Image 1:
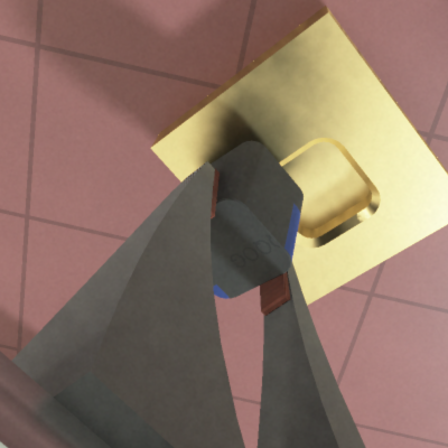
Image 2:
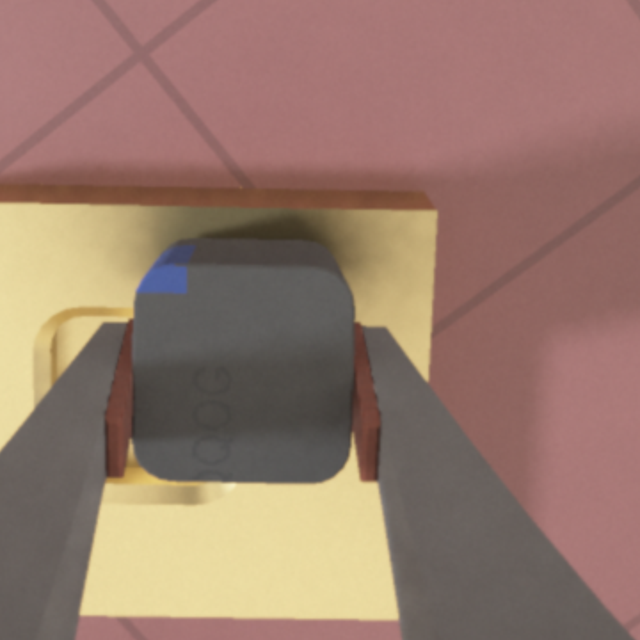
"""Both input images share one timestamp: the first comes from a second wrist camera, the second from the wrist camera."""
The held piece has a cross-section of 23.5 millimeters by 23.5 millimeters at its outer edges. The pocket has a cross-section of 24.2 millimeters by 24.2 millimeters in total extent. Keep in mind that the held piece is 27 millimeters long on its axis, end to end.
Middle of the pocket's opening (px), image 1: x=317, y=195
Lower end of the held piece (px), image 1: x=249, y=188
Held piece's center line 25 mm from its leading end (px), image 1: x=229, y=246
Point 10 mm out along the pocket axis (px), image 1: x=319, y=213
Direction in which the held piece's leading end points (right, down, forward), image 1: [0.19, -0.47, 0.86]
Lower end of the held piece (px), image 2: x=246, y=329
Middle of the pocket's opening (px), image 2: x=139, y=408
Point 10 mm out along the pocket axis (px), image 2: x=131, y=439
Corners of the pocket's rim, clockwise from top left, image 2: x=46, y=320, x=230, y=323, x=228, y=492, x=50, y=489
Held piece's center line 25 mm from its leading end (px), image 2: x=243, y=371
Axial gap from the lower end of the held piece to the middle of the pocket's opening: 3.4 mm
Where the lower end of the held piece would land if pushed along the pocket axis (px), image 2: x=246, y=321
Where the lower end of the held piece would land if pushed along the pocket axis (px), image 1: x=250, y=182
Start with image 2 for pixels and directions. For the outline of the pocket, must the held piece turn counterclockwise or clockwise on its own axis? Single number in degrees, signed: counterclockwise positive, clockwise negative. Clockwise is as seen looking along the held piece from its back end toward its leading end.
0
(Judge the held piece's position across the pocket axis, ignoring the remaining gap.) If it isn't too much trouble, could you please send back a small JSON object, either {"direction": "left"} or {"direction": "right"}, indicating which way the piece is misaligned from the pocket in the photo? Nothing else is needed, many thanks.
{"direction": "right"}
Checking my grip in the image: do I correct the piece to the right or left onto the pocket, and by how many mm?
Left, 12.5 mm
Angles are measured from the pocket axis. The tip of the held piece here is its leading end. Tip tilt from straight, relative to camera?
9° away from the camera.
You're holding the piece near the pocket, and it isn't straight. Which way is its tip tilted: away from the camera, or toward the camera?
away
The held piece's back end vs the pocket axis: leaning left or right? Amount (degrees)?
Left, 2°
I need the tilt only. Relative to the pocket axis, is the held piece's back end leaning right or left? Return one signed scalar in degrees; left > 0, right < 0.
2
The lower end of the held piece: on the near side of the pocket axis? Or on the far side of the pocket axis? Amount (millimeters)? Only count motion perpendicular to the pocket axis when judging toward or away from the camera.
Near side, 14.1 mm
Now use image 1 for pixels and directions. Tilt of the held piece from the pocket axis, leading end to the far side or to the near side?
Near side
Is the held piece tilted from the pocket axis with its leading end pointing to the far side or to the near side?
Near side
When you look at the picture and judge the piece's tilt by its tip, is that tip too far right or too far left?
The tip is too far right.
